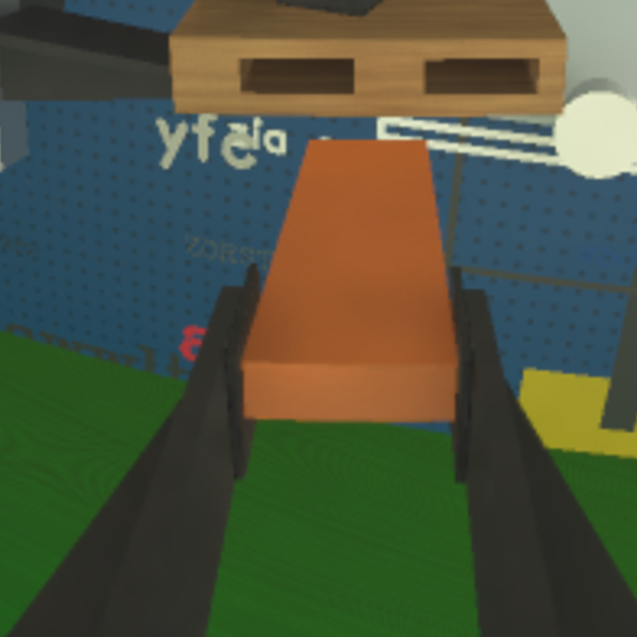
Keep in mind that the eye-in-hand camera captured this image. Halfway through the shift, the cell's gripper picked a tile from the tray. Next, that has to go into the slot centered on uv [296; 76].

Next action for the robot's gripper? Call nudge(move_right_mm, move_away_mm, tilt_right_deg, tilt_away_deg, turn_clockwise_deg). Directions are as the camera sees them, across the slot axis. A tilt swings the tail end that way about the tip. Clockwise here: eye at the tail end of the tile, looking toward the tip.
nudge(-15.5, -10.2, 1, 8, 0)
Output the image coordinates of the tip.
[368, 156]
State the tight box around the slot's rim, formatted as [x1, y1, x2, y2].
[238, 58, 354, 94]
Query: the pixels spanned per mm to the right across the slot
5.2
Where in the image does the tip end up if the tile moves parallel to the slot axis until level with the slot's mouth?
[369, 135]
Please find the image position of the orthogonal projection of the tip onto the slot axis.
[292, 94]
